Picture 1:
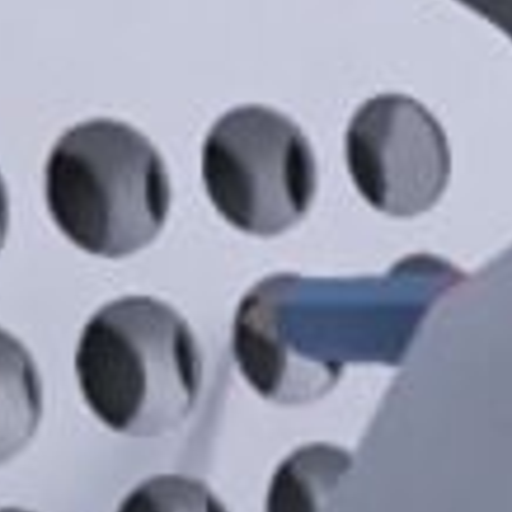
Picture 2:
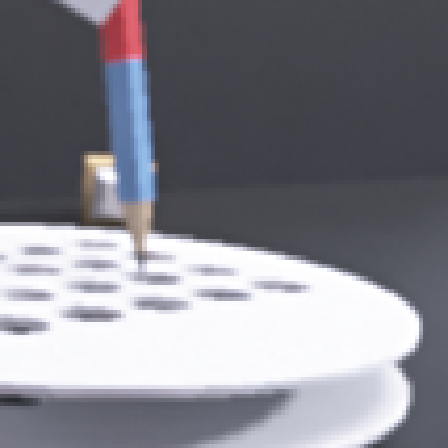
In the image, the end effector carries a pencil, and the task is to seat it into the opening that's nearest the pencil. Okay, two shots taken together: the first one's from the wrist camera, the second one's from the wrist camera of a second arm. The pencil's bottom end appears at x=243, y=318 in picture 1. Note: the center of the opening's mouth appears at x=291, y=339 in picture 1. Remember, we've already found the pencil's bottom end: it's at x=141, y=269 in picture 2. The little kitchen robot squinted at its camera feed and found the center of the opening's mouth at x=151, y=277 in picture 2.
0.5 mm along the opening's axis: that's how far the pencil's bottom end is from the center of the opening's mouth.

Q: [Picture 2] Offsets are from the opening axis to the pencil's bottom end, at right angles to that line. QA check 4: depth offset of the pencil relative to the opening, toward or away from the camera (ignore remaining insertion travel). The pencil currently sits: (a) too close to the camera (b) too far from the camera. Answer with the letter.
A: b
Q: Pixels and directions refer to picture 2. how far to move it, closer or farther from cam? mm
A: closer, 6.4 mm
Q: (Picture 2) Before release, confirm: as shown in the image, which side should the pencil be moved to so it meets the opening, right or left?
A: Right
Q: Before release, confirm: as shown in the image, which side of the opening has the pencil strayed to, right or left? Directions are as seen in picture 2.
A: Left
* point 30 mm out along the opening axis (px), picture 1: x=446, y=303
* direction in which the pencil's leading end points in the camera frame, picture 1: [-0.56, -0.03, 0.83]
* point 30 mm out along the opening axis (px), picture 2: x=162, y=145
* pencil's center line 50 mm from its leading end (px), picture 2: x=122, y=52
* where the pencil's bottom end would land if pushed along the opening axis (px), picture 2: x=141, y=271
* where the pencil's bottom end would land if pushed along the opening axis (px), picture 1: x=241, y=319
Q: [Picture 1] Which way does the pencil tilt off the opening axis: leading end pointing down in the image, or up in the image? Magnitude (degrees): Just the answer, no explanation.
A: up, 6°
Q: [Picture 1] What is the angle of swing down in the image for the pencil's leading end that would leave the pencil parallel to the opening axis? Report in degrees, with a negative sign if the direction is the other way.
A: 6
